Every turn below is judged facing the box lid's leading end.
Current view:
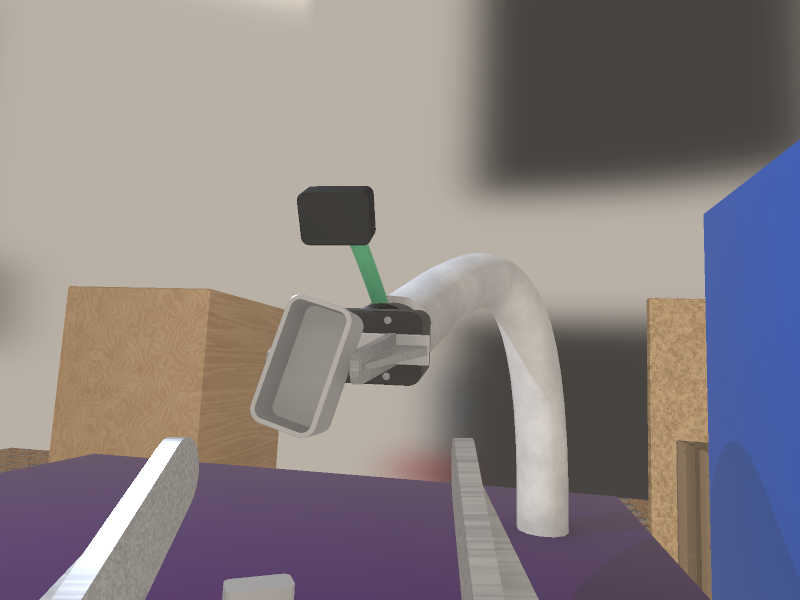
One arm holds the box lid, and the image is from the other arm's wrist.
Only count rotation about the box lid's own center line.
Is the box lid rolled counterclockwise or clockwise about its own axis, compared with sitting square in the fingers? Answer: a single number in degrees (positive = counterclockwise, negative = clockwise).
-15.9
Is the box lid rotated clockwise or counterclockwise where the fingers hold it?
clockwise
